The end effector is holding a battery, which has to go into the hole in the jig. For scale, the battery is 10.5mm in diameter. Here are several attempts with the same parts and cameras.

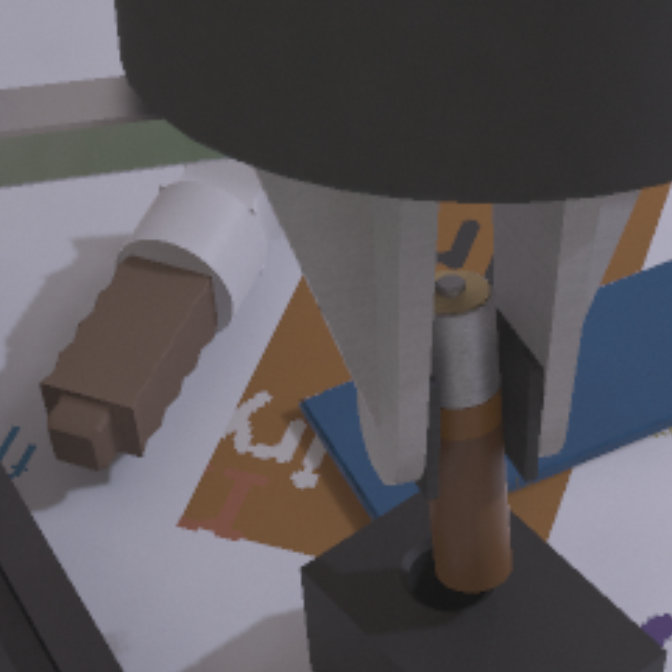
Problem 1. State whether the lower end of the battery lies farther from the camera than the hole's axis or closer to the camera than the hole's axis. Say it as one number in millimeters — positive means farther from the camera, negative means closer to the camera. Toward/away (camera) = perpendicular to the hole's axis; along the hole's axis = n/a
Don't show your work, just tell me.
-2.2

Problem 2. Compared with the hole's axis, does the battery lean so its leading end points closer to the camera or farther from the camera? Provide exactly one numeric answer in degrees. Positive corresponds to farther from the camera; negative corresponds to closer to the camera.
-12

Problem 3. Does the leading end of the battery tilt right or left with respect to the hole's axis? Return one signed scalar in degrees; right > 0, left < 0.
4

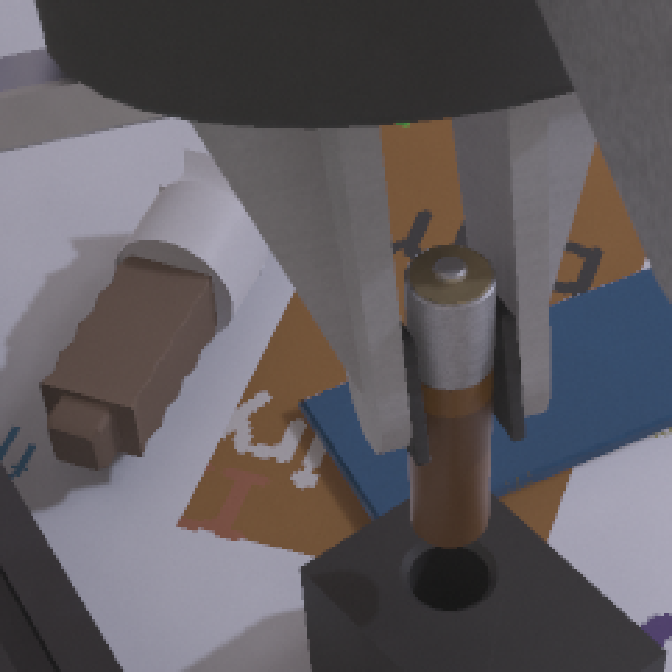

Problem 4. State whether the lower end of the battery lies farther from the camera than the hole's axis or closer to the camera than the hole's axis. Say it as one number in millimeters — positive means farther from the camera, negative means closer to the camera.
0.0

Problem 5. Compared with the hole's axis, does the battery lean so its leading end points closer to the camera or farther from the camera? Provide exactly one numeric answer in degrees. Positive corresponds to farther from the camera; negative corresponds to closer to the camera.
0

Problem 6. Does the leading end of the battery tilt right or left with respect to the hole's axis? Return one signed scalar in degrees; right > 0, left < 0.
0

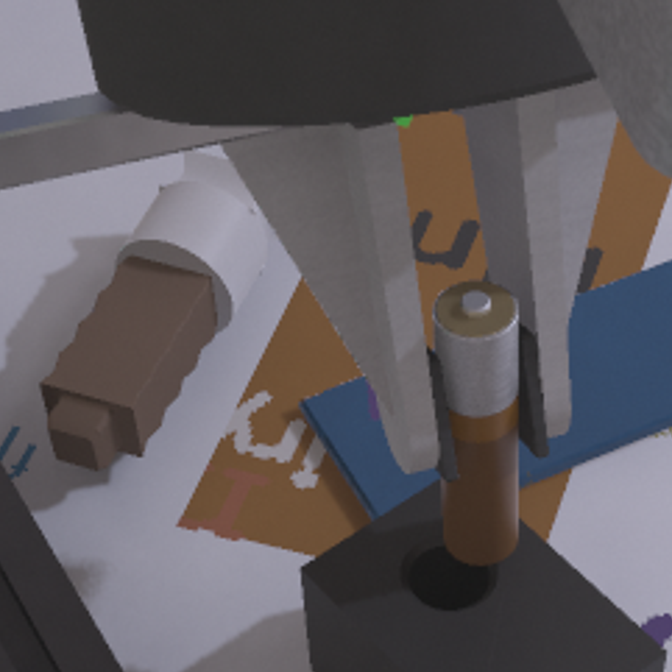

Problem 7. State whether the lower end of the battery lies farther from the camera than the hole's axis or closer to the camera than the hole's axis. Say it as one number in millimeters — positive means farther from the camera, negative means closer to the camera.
6.0

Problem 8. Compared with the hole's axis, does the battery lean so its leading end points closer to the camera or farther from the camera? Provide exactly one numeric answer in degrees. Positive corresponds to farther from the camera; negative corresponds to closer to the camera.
-1

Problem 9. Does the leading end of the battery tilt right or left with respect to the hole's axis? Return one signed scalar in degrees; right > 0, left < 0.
2

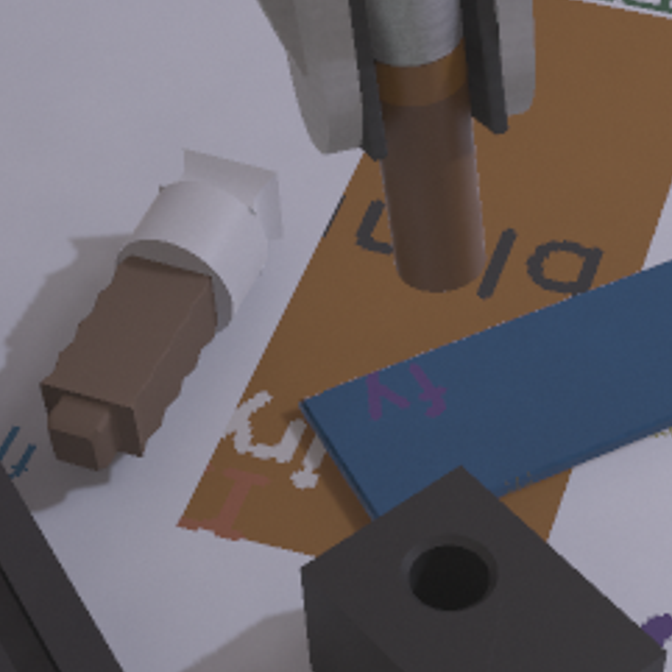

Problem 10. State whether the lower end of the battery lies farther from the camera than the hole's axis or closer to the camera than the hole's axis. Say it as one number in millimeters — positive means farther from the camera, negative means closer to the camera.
3.4

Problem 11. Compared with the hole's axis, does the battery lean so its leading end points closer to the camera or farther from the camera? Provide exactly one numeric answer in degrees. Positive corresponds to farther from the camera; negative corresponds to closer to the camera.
-2

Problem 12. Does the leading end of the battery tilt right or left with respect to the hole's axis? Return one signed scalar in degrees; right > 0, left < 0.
6

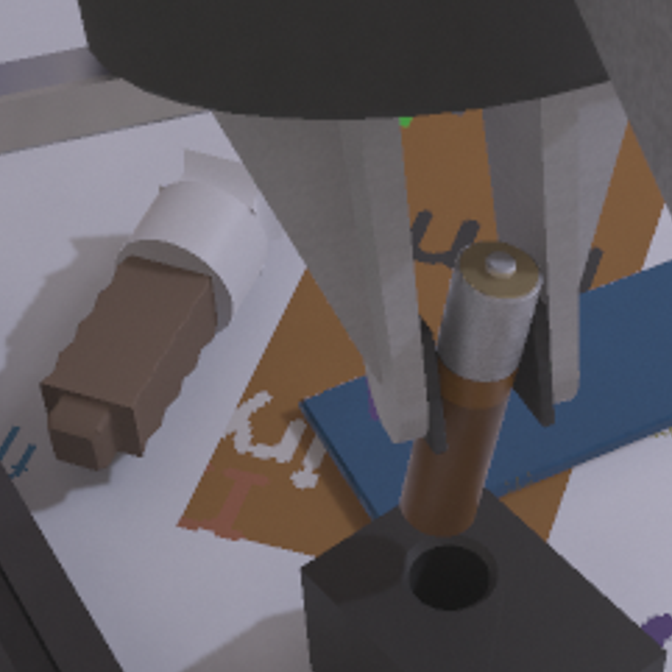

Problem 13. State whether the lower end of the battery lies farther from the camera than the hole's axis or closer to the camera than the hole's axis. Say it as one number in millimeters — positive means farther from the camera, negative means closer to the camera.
4.7

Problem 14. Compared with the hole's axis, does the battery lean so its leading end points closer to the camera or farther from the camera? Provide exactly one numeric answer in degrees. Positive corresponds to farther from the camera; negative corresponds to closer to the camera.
-1

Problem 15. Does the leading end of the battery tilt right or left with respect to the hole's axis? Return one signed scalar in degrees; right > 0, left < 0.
-10

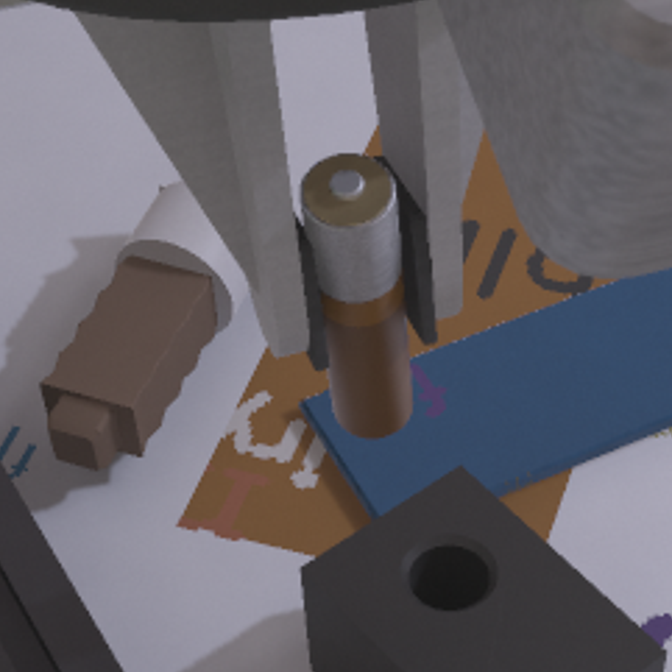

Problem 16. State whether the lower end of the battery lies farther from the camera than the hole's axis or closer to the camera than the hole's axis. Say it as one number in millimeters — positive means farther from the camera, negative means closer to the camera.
8.9

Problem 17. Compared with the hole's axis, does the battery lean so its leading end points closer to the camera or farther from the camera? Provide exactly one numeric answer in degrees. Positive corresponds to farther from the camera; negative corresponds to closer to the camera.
11

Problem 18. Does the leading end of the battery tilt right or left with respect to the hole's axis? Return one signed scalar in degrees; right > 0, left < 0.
2
